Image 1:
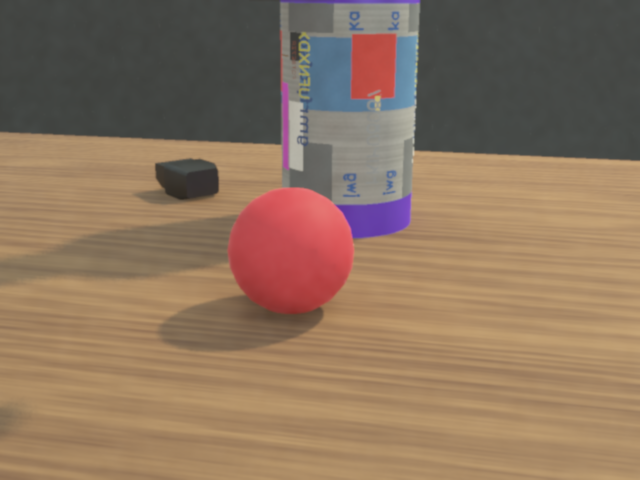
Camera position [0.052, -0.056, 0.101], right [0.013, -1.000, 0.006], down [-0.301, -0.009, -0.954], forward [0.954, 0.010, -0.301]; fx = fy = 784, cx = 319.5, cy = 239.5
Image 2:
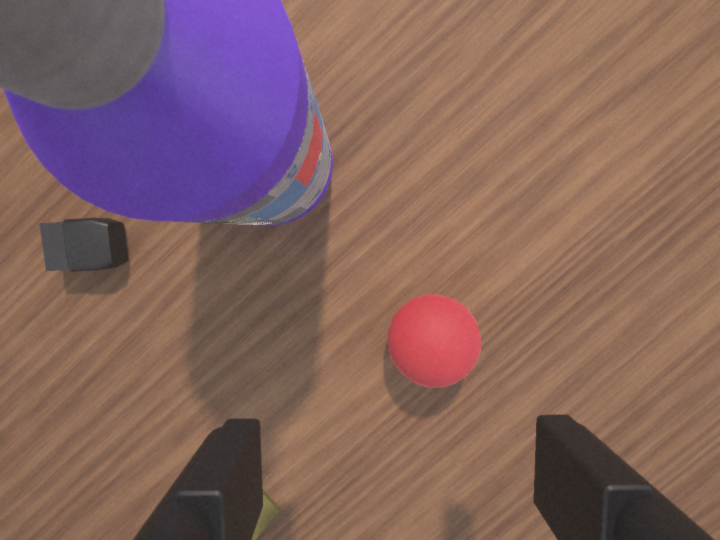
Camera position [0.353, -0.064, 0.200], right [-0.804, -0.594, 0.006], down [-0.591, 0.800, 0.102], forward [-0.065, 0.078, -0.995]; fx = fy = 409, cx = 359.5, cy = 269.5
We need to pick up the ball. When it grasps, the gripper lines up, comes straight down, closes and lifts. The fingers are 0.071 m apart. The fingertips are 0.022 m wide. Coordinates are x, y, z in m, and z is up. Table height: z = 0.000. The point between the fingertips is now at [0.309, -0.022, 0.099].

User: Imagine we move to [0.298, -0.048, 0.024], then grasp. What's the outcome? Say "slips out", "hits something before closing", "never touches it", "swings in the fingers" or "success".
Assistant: success

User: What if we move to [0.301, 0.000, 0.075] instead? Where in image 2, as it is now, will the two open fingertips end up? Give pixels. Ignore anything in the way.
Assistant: [259, 486] and [478, 483]

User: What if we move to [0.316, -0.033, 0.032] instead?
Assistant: [301, 342] and [470, 340]

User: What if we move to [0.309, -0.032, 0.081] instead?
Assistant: [294, 403] and [527, 400]

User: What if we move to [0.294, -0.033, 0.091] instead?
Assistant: [334, 447] and [586, 444]

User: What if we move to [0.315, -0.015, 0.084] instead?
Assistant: [245, 440] and [483, 437]

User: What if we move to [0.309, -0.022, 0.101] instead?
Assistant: [260, 467] and [537, 464]
